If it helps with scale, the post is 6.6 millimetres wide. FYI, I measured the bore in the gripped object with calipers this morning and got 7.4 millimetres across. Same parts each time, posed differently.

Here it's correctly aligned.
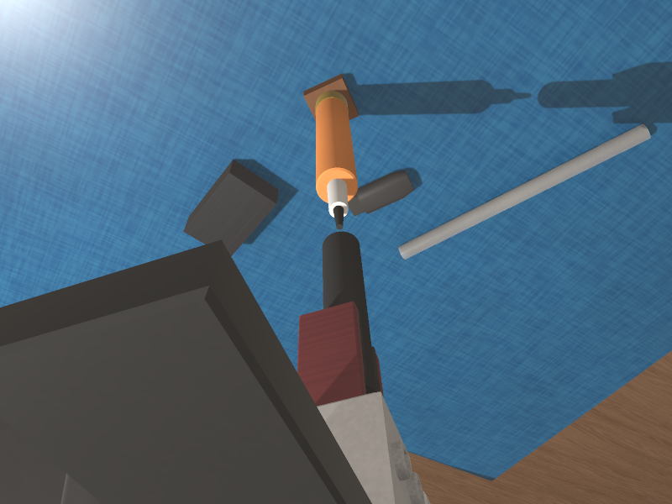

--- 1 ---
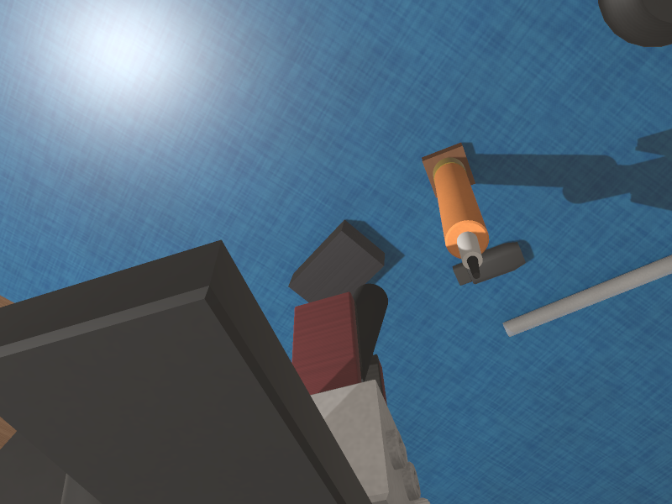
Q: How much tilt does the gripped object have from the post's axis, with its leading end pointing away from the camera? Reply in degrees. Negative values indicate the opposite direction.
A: 14
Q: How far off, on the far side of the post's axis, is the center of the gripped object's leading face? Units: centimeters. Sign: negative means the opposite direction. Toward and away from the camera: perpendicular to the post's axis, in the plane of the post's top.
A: 0.4
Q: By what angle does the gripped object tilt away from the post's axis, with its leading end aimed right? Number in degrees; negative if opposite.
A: 3
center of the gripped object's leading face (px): (370, 300)

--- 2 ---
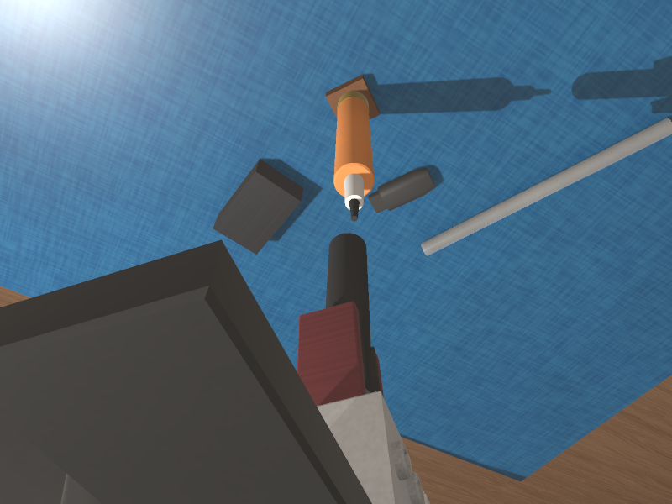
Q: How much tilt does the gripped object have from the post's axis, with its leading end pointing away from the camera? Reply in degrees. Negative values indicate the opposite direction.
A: 0
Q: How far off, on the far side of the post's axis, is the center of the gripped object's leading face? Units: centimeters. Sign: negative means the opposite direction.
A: -0.1
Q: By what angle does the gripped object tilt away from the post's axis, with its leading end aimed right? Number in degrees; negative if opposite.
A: 0
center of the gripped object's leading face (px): (347, 247)

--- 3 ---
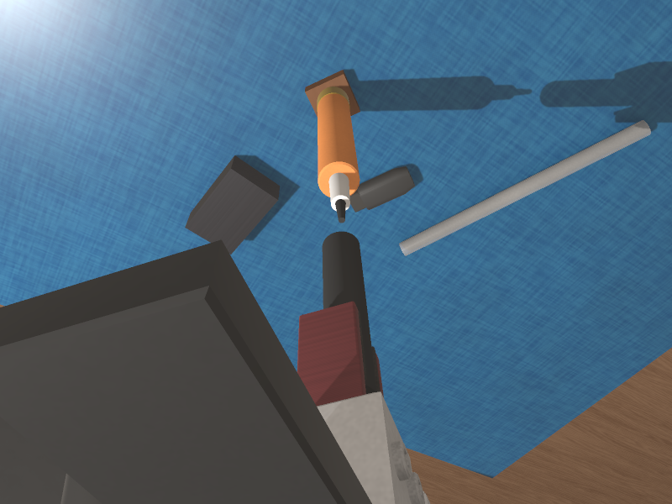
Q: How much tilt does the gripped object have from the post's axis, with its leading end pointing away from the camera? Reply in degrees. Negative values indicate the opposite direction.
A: 0
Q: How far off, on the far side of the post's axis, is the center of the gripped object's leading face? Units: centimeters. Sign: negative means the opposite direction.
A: 0.1
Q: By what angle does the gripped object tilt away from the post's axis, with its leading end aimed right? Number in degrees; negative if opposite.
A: 0
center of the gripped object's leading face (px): (340, 246)

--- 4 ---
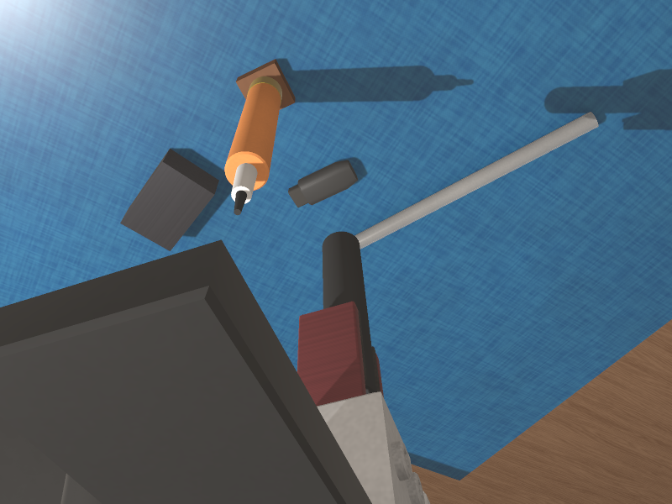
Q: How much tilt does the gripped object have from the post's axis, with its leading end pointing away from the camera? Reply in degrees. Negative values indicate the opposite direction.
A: 0
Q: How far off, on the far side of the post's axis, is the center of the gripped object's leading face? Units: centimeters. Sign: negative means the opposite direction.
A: 0.4
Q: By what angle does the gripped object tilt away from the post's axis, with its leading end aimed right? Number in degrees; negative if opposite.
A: 0
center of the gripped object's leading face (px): (340, 246)

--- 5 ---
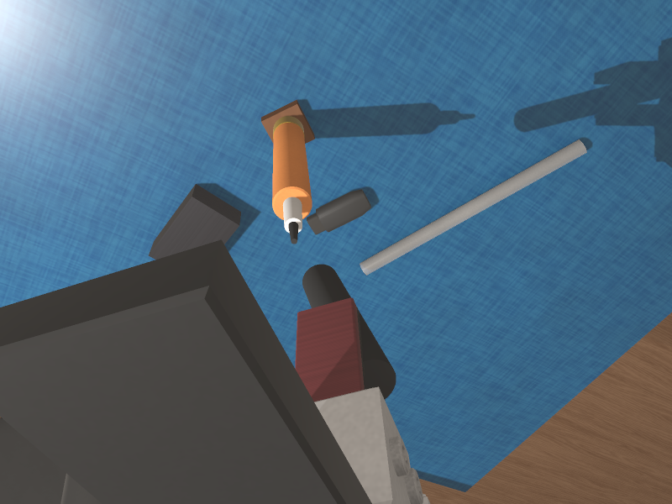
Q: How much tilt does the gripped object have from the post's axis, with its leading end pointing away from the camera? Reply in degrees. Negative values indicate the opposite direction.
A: 13
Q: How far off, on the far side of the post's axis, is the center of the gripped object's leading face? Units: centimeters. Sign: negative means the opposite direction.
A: 0.3
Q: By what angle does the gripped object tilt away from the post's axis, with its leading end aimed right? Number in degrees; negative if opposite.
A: -8
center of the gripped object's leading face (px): (320, 280)

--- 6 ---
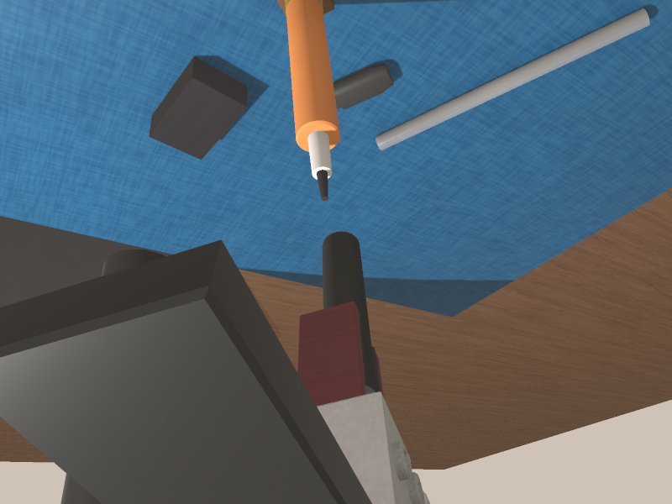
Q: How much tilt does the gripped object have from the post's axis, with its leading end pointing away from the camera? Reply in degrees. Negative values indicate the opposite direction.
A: 22
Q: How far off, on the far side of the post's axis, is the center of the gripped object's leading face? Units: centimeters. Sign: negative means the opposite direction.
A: 0.3
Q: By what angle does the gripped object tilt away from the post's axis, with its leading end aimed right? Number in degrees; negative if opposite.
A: 2
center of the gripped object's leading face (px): (340, 246)

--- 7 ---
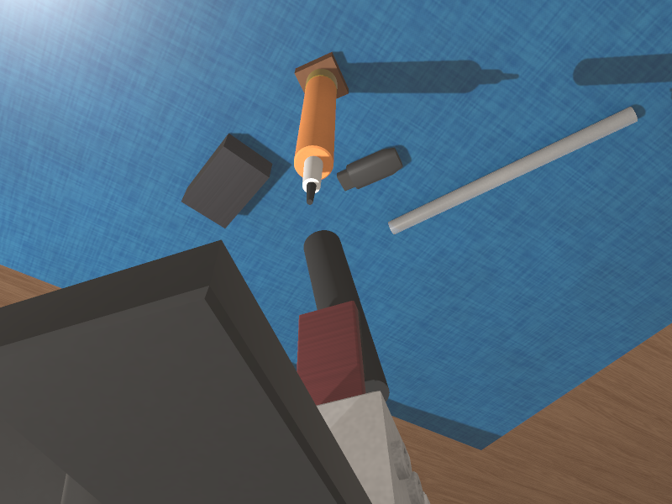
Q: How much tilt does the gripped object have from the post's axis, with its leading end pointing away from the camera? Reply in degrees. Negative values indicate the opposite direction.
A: 4
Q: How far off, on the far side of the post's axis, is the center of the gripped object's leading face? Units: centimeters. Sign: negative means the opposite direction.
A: -0.2
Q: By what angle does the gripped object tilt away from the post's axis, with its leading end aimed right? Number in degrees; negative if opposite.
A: -11
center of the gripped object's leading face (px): (322, 245)
